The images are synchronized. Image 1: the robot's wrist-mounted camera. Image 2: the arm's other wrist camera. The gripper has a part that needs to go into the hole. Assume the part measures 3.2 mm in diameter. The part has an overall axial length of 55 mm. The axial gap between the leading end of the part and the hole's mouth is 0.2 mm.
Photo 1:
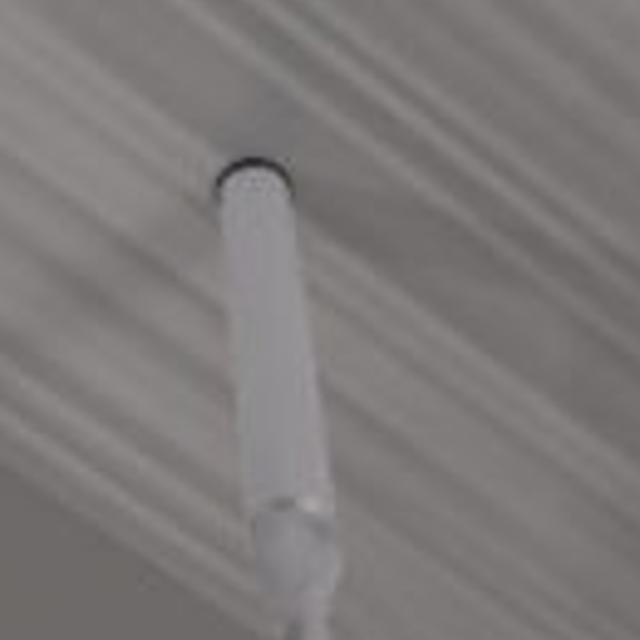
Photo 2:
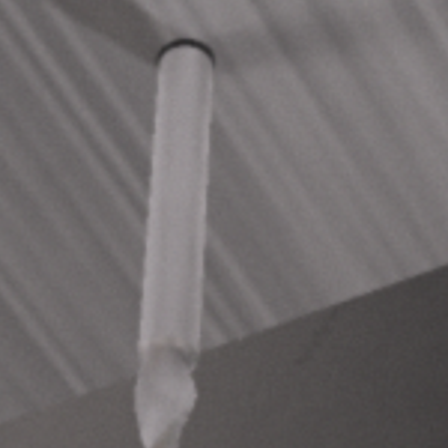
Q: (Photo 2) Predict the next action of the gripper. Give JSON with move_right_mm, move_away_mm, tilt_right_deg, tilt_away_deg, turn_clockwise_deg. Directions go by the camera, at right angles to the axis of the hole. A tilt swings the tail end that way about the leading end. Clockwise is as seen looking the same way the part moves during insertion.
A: {"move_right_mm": 0.0, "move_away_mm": 0.0, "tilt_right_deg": 3, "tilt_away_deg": 2, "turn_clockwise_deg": 0}
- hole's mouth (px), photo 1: [253, 192]
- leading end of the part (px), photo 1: [253, 194]
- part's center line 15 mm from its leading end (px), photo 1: [276, 384]
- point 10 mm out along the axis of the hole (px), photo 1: [253, 313]
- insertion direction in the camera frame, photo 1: [0.00, -0.48, 0.88]
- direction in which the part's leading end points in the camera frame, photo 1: [-0.06, -0.48, 0.87]
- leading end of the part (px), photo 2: [186, 63]
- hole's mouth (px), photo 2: [186, 60]
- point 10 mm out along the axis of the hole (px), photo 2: [188, 175]
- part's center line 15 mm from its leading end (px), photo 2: [175, 234]
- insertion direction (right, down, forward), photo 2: [0.00, -0.56, 0.83]
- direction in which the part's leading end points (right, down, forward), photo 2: [0.05, -0.54, 0.84]
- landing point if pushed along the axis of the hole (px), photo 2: [186, 60]
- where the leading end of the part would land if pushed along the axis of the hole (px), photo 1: [253, 192]
